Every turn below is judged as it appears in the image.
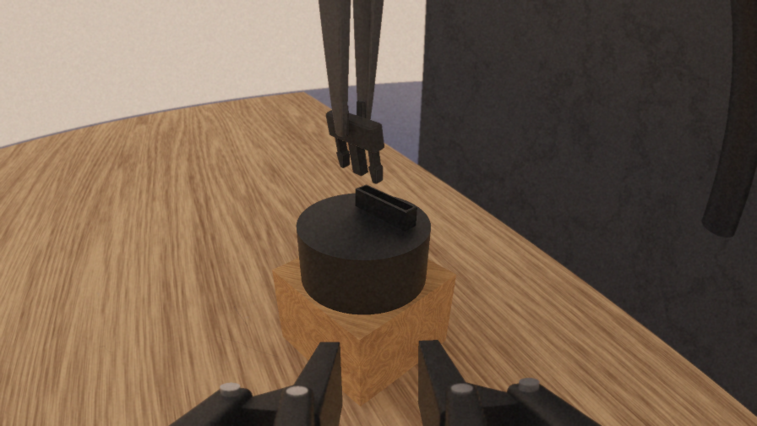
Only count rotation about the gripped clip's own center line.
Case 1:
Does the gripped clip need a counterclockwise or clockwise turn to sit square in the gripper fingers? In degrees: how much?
3 deg counterclockwise
